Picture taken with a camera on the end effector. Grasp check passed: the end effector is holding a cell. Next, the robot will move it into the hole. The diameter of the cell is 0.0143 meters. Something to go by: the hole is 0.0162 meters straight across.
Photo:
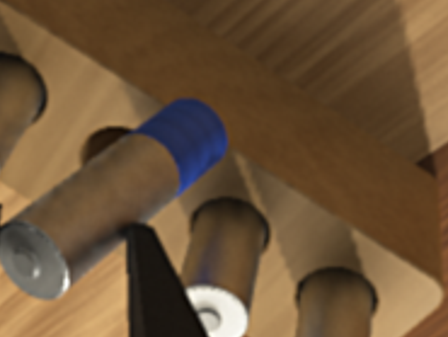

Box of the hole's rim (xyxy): [80, 127, 159, 196]

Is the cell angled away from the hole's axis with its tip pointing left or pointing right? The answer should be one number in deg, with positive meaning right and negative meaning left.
20
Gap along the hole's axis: 2.4 mm
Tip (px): (194,132)
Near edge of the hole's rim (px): (131,130)
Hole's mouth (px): (119,162)

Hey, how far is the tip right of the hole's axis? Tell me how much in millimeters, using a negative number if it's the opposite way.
11.4

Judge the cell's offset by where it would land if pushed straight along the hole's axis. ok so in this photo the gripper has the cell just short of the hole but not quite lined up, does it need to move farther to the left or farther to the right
farther to the left

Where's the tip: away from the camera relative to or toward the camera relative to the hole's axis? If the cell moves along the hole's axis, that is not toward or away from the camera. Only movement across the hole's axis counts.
Toward
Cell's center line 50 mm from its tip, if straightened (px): (137,299)
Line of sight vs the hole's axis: 34°
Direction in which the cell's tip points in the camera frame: [0.59, -0.46, 0.66]
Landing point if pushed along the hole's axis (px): (196,126)
